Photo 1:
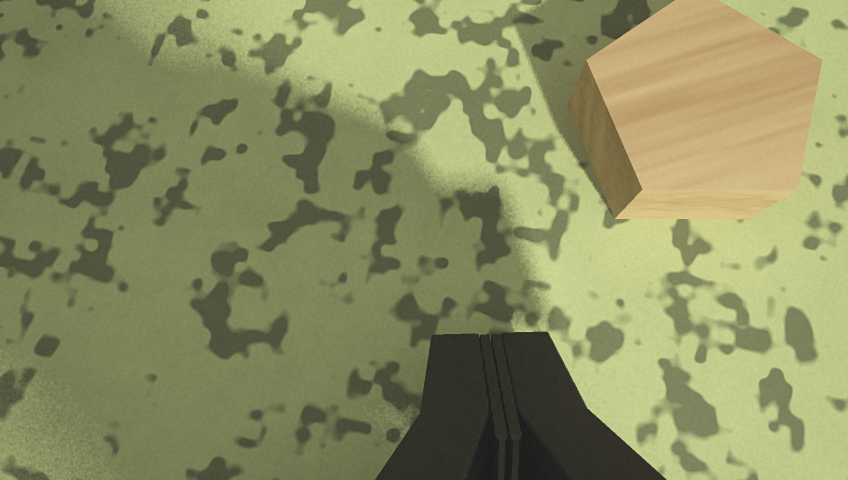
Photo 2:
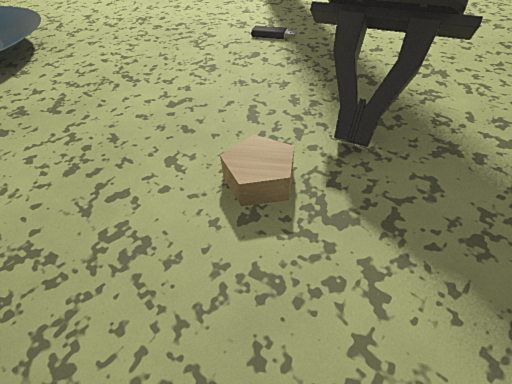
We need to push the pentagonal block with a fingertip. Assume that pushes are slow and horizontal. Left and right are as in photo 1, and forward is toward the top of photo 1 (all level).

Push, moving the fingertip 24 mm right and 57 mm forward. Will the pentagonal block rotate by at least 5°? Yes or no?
Yes

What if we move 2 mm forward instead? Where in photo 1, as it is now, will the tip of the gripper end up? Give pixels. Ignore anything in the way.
[489, 364]

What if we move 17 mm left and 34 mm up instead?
[383, 363]
